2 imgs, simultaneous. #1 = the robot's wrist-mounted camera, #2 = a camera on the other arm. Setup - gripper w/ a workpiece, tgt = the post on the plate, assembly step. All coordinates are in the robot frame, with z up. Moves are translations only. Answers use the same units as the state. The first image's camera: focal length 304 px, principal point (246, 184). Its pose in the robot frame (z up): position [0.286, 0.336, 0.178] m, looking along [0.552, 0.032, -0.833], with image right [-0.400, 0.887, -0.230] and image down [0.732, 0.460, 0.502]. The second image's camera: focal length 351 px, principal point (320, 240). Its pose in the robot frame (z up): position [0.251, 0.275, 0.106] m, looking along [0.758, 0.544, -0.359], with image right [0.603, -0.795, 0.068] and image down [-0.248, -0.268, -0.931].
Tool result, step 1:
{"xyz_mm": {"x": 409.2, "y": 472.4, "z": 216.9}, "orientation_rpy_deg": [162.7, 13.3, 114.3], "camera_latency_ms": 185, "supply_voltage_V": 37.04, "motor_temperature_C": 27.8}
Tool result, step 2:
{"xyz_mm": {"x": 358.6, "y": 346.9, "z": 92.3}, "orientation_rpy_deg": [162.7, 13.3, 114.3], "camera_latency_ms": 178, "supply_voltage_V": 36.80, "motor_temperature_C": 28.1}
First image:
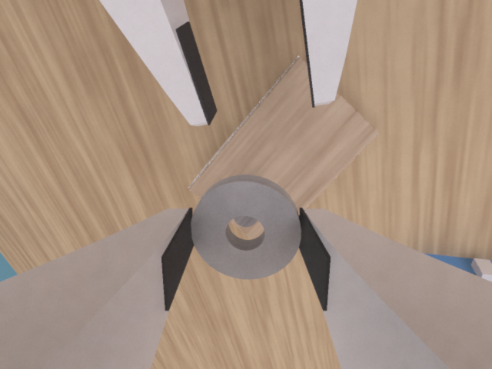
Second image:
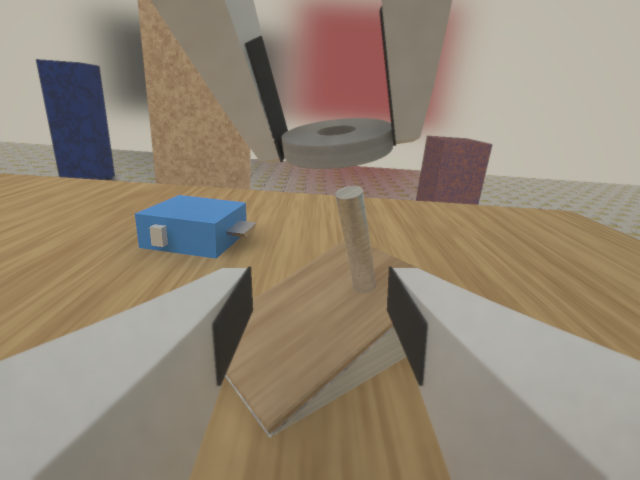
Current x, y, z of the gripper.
{"x": 358.6, "y": 346.9, "z": 92.3}
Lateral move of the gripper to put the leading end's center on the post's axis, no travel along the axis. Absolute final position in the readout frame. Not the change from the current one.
{"x": 362.4, "y": 348.2, "z": 93.5}
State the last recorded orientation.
[162.7, 13.3, 114.3]
